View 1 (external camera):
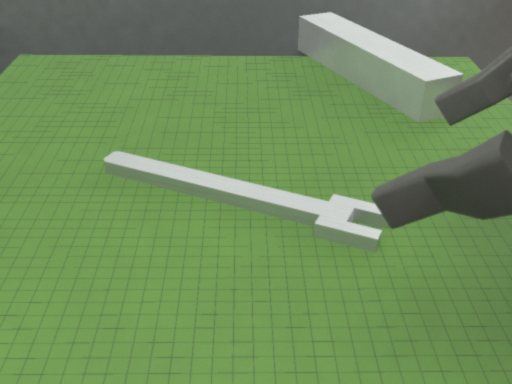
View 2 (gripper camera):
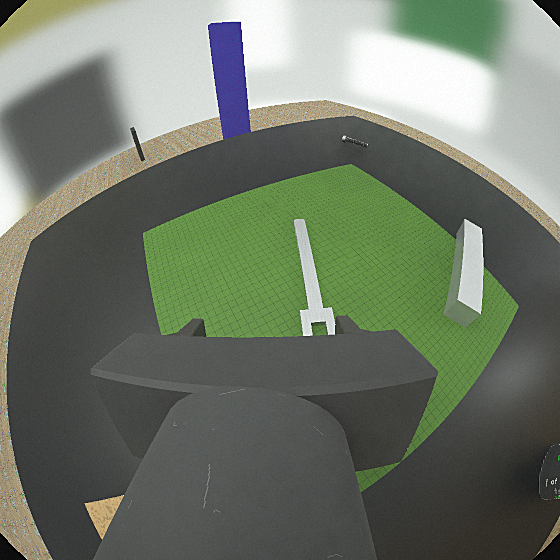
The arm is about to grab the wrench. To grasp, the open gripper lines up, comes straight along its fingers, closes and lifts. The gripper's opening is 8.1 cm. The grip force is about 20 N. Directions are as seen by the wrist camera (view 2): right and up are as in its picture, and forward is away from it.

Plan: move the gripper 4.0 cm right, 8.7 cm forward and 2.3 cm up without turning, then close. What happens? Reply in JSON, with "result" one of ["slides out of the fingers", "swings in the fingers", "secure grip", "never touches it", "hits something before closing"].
{"result": "never touches it"}

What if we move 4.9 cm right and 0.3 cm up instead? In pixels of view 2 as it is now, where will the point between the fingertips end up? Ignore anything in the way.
[348, 322]

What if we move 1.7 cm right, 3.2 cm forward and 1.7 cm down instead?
[294, 341]

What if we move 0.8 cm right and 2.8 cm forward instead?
[281, 320]

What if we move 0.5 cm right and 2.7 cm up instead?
[277, 284]
